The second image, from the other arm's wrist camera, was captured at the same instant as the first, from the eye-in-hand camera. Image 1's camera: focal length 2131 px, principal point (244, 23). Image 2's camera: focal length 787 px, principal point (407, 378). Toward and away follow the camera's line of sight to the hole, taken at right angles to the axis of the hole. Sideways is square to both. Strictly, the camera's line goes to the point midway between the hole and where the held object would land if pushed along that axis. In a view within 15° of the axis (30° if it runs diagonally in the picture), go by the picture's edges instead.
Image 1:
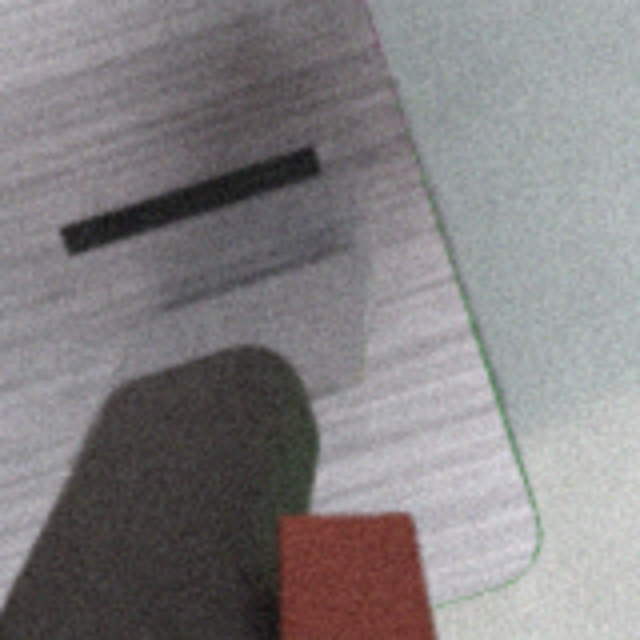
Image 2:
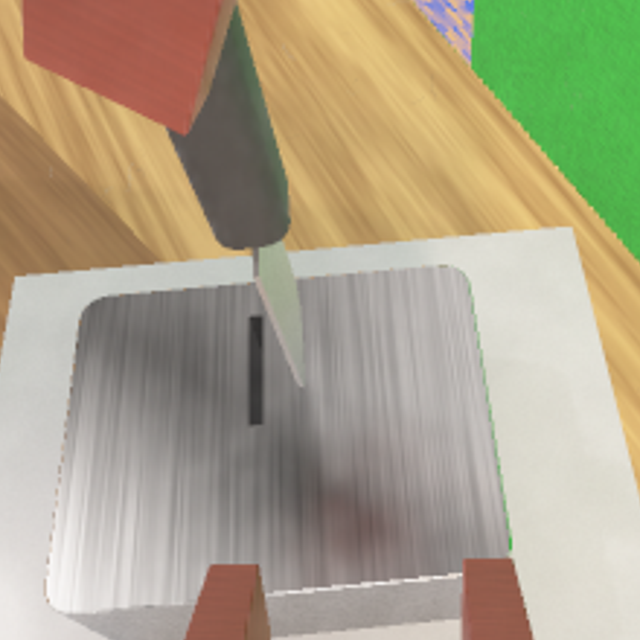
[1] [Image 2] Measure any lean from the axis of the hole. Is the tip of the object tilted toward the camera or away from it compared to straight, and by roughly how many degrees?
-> Away from the camera, 2.2°
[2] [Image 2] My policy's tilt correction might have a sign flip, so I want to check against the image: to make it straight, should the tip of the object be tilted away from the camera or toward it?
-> The tip should be tilted toward the camera.
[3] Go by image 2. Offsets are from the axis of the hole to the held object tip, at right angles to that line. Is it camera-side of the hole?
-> No.
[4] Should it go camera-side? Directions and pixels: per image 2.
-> Yes.
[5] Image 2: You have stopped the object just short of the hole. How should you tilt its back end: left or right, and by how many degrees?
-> Right, 2.4°
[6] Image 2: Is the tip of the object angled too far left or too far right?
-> Too far right
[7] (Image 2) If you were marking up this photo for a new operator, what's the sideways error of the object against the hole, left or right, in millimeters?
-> Right, 11.4 mm
